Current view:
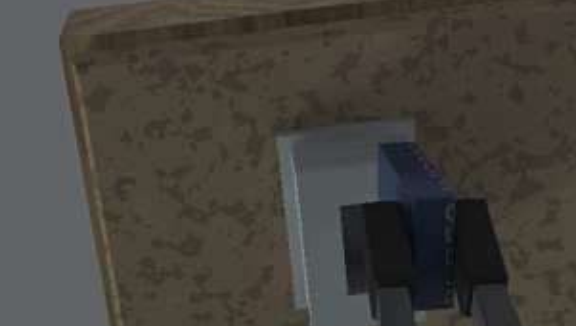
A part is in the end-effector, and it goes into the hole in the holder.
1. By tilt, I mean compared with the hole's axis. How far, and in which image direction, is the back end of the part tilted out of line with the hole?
4° to the right

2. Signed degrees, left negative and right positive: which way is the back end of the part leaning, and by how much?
+4°

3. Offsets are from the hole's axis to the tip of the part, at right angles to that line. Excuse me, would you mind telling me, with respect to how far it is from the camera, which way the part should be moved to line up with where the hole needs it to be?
Farther from the camera

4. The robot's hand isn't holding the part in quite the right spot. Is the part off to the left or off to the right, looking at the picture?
It's off to the right.

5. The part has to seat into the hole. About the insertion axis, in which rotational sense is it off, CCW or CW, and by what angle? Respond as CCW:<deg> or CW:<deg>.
CW:5

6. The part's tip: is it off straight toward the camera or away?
Away, by 5°.
